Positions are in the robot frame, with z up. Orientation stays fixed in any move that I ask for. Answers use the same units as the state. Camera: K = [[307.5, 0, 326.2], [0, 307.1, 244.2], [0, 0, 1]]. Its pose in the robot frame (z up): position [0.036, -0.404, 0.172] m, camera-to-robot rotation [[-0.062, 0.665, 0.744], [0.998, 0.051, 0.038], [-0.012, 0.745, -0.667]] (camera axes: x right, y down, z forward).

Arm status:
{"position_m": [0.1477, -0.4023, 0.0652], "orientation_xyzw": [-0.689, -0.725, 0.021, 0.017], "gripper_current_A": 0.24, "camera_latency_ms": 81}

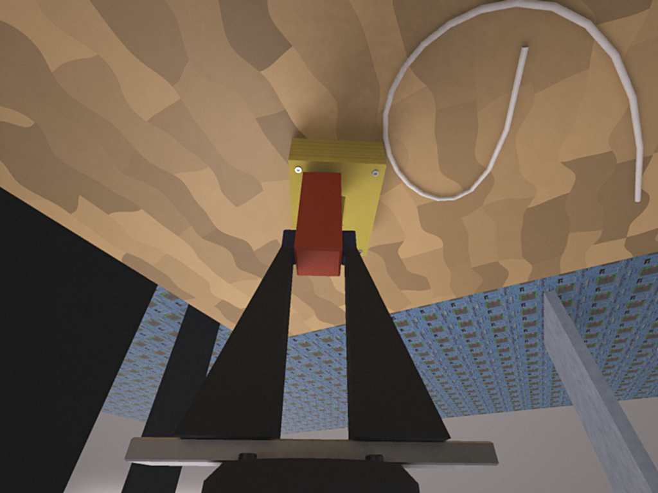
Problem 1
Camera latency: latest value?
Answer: 81 ms

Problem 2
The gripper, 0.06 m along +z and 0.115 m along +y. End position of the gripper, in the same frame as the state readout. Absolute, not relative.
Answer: [0.1477, -0.2873, 0.1252]

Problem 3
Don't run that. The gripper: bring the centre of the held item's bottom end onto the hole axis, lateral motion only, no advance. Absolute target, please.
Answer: [0.1691, -0.3991, 0.0652]
